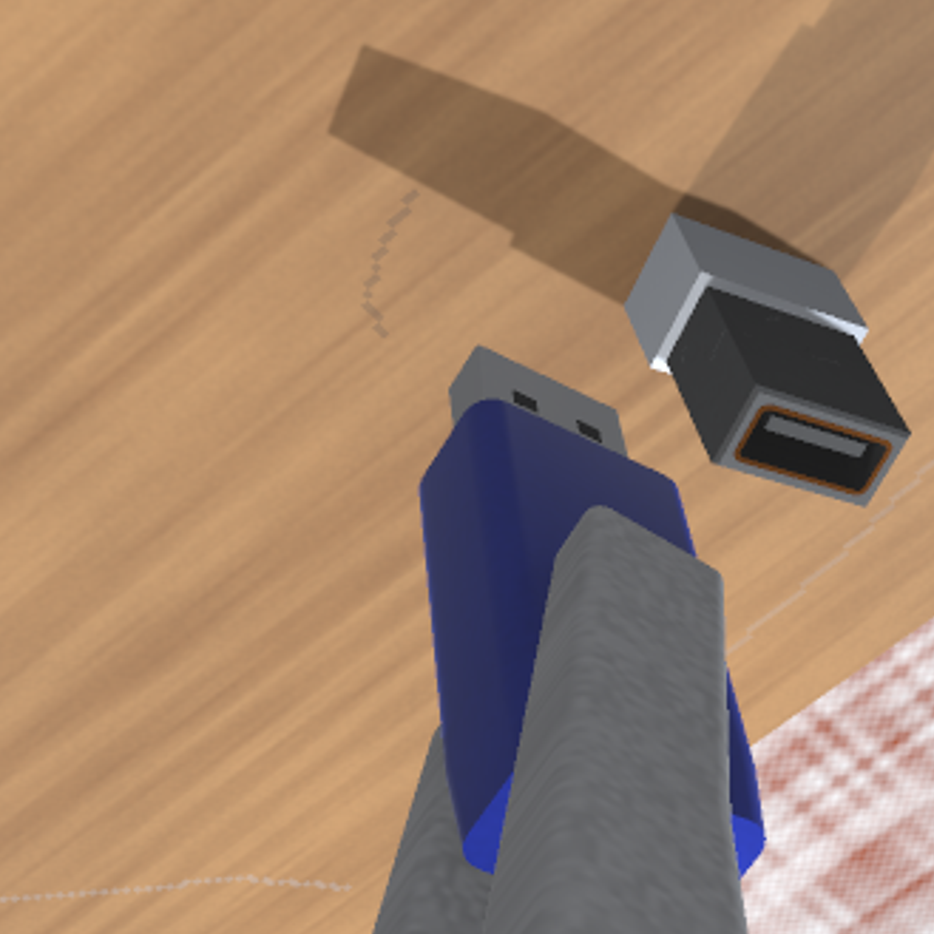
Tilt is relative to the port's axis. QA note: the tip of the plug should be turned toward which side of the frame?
Left
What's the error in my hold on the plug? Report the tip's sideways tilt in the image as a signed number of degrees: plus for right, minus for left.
4.0°
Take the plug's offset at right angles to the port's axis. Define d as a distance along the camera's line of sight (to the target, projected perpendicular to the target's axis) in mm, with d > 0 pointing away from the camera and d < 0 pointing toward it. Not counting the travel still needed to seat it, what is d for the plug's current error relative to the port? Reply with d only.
-20.7
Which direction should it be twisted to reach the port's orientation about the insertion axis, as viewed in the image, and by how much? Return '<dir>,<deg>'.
counterclockwise,6.5
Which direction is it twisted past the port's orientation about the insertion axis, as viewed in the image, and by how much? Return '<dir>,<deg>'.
clockwise,6.5
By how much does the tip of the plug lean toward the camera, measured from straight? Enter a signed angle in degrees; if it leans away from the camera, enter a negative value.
-4.2°
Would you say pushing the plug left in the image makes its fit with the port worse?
Yes
